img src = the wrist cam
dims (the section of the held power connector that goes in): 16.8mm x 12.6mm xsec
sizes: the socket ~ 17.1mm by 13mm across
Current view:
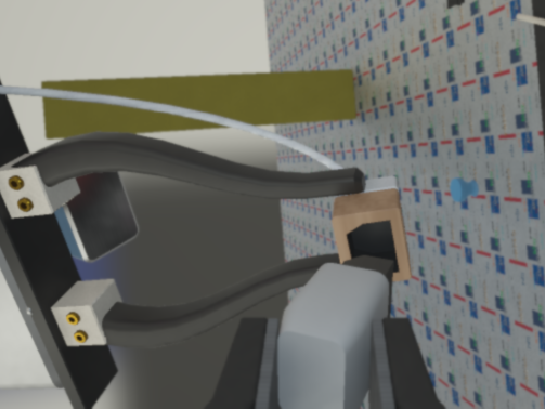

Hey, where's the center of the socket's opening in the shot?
(372, 249)
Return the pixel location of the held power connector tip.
(367, 286)
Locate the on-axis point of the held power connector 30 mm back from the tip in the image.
(325, 353)
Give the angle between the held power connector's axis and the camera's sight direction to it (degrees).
32°
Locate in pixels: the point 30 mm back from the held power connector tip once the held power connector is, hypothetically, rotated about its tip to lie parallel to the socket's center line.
(367, 373)
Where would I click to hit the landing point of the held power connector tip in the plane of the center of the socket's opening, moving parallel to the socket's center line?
(367, 244)
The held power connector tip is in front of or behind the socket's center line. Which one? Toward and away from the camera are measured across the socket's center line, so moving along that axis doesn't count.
in front
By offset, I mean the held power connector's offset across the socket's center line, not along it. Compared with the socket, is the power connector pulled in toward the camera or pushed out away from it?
Pulled in
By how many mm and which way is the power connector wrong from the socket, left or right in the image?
1 mm left
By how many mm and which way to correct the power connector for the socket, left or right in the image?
1 mm right
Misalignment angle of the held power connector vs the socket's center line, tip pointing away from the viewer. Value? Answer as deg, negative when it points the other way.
7
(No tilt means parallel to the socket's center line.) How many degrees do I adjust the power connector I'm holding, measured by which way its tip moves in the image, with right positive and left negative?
-16°
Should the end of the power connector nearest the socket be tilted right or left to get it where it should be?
left
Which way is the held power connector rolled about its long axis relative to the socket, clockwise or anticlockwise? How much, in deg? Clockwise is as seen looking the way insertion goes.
clockwise, 11°
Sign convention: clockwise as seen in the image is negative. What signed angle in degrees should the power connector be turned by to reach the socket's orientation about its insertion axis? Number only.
11
